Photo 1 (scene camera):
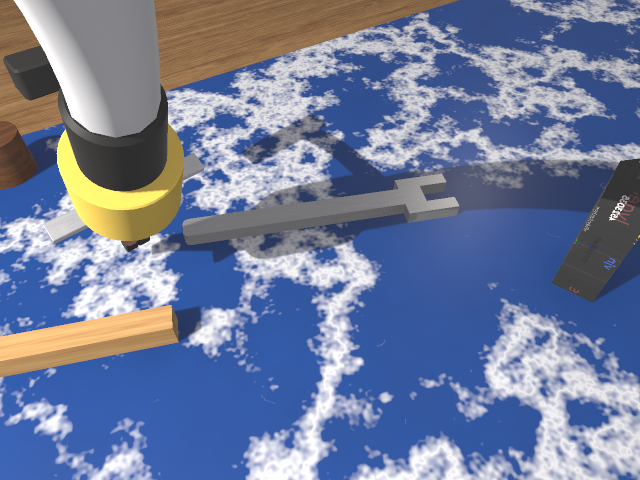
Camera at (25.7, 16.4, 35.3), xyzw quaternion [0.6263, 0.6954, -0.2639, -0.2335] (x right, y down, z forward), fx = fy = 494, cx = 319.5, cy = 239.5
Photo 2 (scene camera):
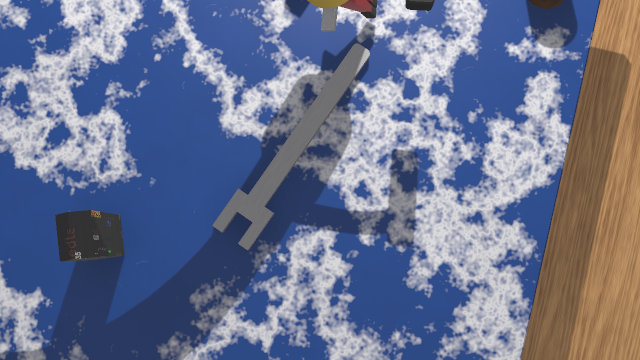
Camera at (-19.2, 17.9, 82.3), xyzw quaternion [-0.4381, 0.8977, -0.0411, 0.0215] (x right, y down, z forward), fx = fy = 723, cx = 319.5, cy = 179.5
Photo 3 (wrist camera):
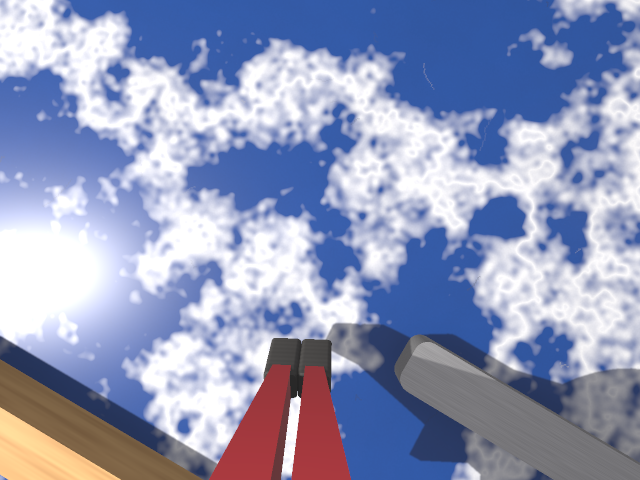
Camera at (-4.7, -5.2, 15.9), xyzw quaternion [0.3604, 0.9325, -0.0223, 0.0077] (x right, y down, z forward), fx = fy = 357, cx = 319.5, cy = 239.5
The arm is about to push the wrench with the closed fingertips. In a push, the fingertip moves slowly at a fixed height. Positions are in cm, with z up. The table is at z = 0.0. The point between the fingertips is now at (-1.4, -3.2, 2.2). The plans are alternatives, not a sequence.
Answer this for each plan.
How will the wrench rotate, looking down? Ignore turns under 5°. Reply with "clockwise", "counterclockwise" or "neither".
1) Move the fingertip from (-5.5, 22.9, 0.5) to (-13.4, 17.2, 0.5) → counterclockwise
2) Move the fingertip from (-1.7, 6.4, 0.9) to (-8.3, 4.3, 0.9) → clockwise
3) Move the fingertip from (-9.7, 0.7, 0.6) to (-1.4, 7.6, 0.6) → counterclockwise
